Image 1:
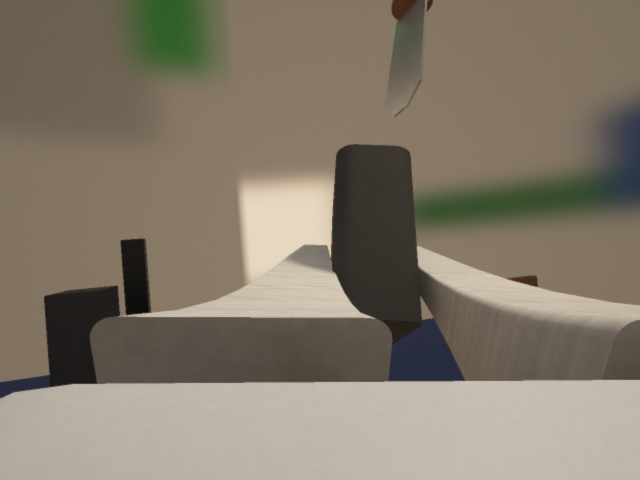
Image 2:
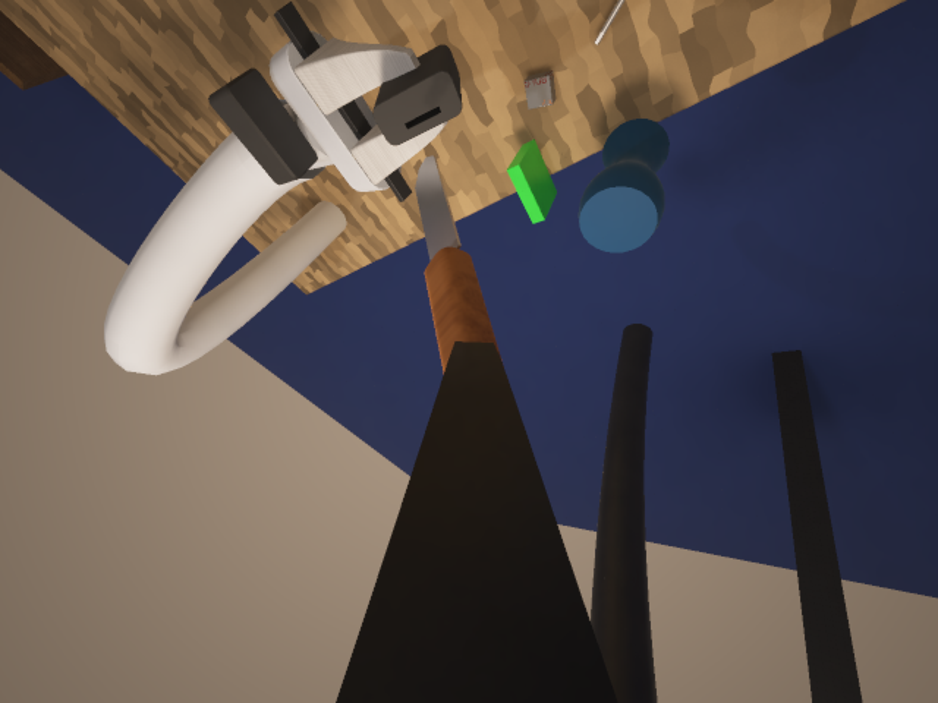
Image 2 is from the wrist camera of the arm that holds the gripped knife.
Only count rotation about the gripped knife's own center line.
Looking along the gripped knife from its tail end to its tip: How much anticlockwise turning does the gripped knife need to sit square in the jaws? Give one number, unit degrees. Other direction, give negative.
31
